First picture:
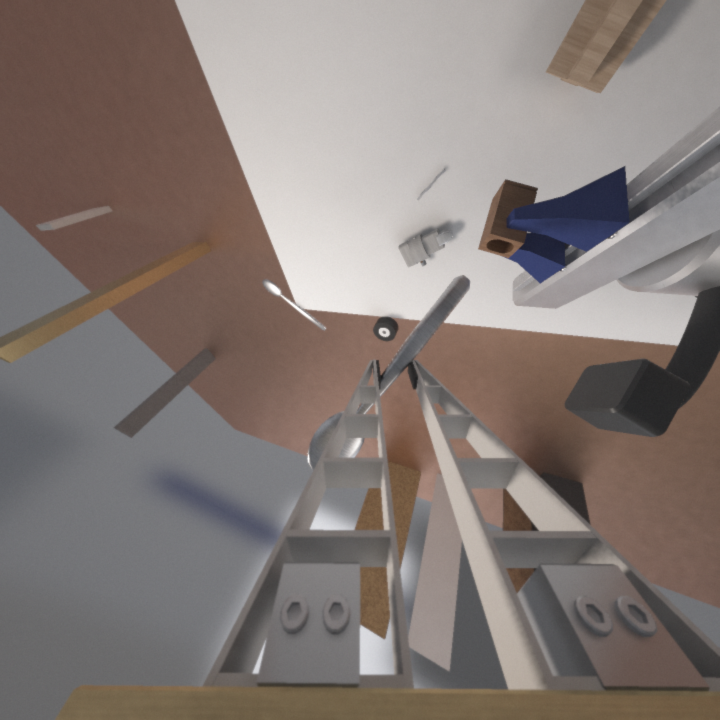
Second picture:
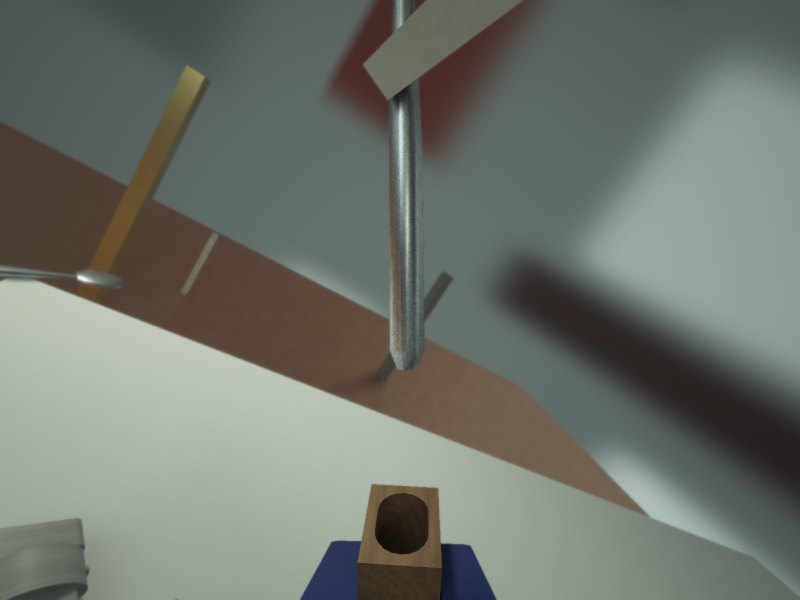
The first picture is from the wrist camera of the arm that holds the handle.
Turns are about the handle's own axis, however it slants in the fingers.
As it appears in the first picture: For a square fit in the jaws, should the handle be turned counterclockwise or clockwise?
Counterclockwise

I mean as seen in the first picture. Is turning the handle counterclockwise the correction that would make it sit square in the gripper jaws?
Yes

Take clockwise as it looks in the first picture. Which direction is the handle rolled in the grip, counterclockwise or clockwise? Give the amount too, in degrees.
Clockwise, 9°
